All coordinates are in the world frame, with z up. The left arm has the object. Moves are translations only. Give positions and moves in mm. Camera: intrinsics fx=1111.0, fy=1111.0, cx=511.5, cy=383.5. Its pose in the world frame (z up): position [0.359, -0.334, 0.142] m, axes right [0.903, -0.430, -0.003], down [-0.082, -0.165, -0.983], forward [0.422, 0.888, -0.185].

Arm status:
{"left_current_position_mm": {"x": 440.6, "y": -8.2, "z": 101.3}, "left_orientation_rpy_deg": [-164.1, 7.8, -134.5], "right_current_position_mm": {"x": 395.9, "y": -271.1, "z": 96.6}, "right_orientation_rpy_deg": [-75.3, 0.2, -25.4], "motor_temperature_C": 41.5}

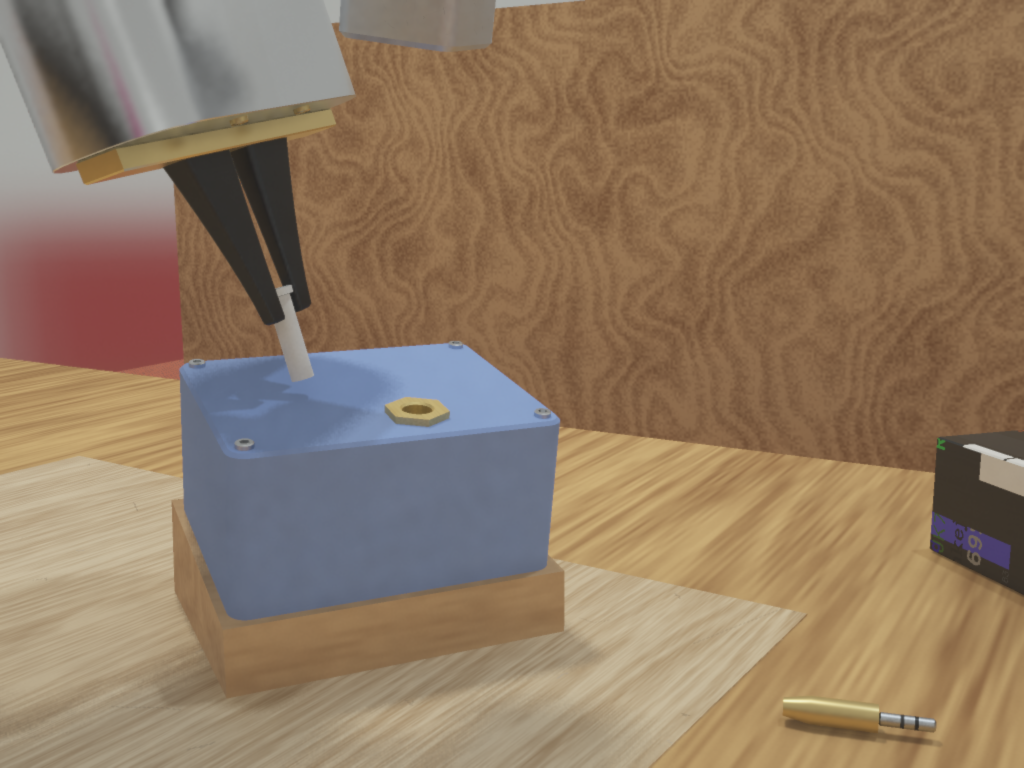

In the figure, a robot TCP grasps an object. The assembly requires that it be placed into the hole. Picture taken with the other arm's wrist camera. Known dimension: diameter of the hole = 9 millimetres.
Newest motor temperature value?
41.5 C

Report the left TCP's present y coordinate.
-8.2

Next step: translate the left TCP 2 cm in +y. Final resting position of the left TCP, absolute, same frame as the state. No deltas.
{"x": 440.6, "y": 11.8, "z": 101.3}
